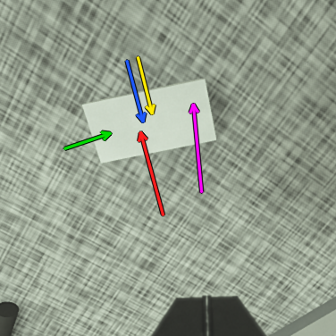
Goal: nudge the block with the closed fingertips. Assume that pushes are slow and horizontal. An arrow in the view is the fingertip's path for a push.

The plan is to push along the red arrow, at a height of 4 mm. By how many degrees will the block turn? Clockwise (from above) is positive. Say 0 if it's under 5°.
11
